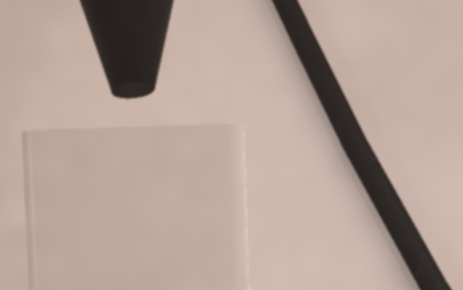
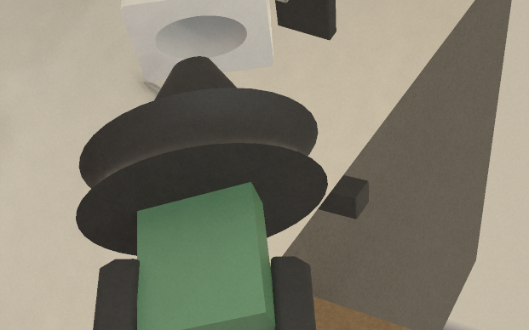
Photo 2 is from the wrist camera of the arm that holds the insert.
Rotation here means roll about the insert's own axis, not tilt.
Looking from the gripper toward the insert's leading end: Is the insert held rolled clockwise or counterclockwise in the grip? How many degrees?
counterclockwise, 18 deg
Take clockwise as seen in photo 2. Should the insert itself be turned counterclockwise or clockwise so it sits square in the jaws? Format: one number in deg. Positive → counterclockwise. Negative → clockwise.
-18
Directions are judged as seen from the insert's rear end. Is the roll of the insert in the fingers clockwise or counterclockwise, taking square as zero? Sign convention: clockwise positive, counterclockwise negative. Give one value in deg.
-18
